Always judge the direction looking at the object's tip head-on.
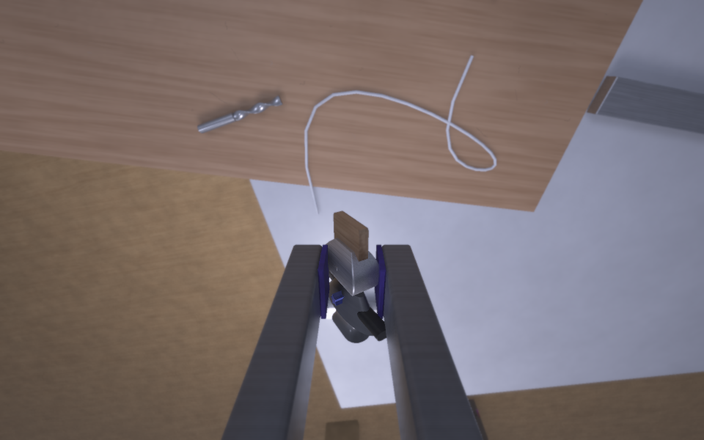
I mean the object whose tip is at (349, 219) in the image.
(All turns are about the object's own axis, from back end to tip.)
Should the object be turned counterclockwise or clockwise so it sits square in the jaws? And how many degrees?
clockwise, 31°
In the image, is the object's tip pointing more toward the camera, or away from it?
toward
